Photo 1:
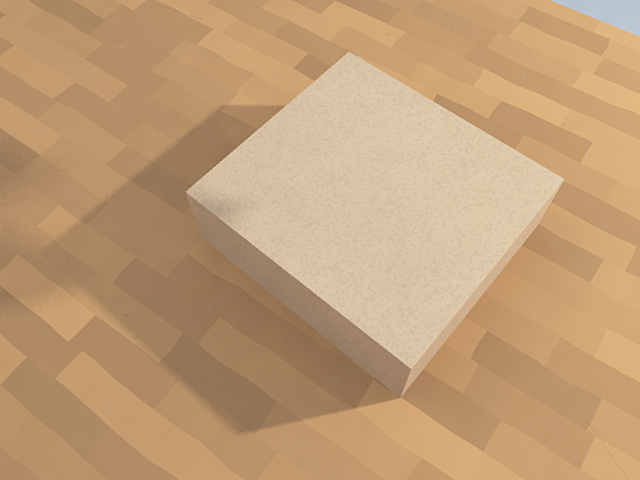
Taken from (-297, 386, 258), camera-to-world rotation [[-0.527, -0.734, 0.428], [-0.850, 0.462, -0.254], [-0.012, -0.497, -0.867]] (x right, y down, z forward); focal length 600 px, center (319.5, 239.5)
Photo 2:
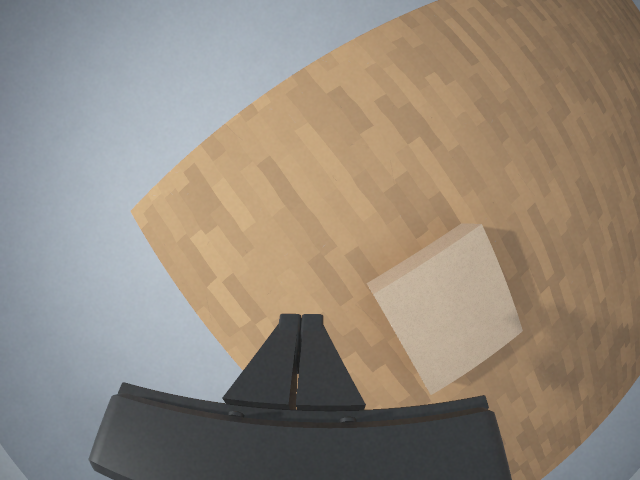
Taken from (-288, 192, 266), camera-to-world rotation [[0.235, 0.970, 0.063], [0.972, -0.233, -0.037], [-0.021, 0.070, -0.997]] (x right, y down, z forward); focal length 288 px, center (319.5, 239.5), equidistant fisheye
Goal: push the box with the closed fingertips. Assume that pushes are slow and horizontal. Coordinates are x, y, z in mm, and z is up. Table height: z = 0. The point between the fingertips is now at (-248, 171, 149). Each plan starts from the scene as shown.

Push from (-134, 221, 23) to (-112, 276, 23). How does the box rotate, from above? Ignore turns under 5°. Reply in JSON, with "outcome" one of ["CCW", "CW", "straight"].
{"outcome": "CCW"}

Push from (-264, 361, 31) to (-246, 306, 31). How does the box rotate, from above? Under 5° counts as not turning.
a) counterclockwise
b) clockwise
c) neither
a

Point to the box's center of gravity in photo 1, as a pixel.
(372, 210)
